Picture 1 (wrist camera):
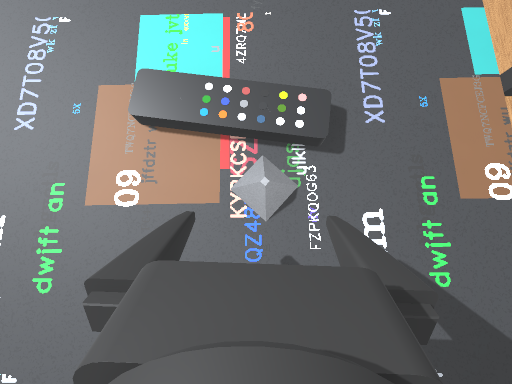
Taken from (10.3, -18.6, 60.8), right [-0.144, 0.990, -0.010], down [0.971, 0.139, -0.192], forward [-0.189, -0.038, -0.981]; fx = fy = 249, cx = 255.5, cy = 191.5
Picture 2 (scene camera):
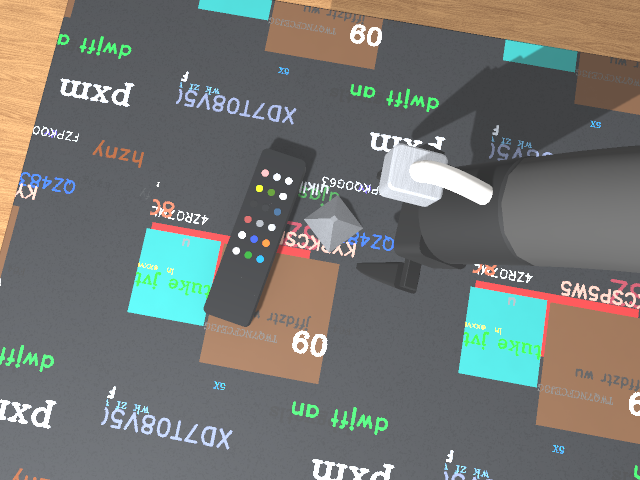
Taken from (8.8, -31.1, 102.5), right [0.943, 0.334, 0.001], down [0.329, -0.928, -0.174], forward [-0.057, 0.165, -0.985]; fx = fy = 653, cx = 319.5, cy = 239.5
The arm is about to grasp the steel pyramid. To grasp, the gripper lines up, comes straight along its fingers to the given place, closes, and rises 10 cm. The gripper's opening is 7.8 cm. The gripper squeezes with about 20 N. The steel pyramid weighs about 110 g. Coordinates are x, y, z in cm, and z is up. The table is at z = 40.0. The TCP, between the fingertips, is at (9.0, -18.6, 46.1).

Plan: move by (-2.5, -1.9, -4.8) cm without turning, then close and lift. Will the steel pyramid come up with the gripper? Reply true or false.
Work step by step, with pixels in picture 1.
Open fingertips: (192, 187) and (289, 190)
Their height above the table: 1.3 cm
Way in: clear.
The fingers overlap it by 0.7 cm from their tips.
They meet a corner or a slope.
That's too steep for friction to hold.
Answer: false

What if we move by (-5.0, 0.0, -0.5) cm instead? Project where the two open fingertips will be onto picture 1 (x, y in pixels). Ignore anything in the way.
(211, 141) and (331, 144)

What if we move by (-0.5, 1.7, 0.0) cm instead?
(224, 211) and (355, 215)

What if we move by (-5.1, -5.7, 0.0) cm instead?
(122, 124) and (243, 127)

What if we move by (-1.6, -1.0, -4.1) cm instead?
(199, 198) and (301, 201)

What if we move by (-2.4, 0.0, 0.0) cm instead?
(202, 177) and (329, 180)
